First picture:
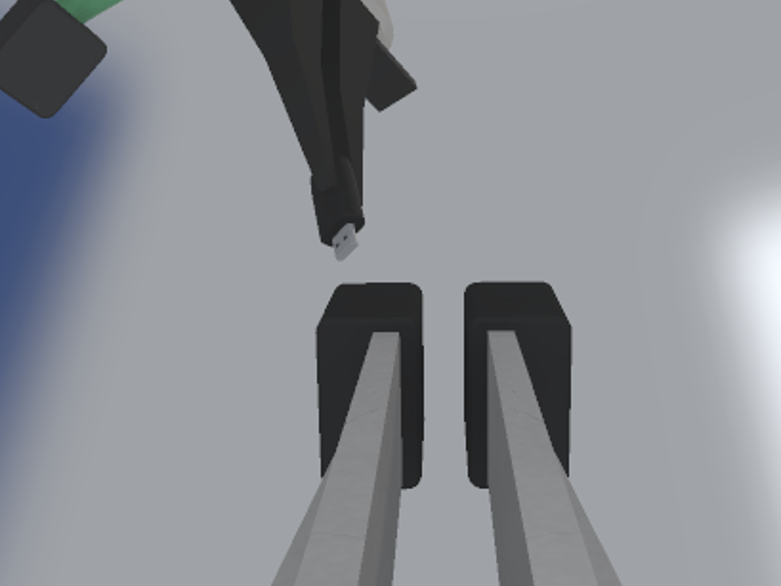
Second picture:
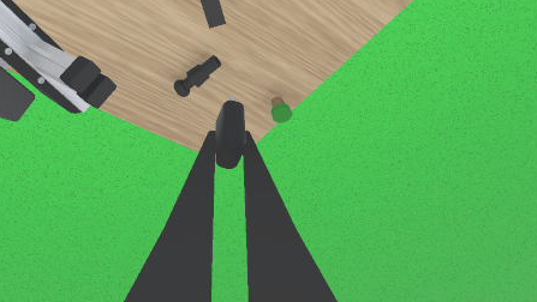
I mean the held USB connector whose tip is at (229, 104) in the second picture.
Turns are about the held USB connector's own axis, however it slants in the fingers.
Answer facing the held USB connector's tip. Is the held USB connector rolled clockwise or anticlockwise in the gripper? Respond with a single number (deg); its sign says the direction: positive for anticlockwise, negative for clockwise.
+19
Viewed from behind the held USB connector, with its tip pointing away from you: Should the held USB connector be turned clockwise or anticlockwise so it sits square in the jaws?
Anticlockwise
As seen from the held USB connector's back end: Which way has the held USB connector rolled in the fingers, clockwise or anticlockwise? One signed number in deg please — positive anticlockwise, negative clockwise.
-19
